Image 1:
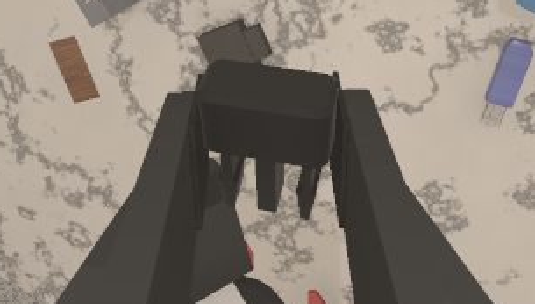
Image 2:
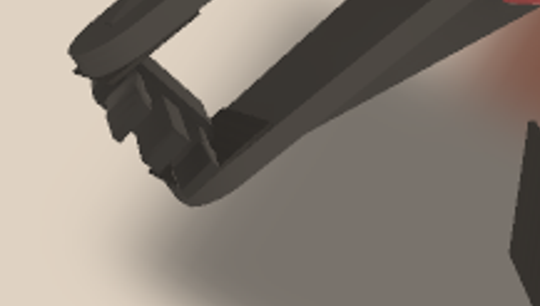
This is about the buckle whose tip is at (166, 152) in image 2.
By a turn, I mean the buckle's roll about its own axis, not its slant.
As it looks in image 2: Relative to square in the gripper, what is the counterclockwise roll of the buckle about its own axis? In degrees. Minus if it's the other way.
13
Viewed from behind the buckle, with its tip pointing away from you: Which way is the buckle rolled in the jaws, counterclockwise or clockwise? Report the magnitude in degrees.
clockwise, 13 degrees
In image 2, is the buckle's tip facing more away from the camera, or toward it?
toward
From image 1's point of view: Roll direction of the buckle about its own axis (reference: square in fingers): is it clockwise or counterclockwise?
clockwise
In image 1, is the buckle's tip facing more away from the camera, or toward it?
away
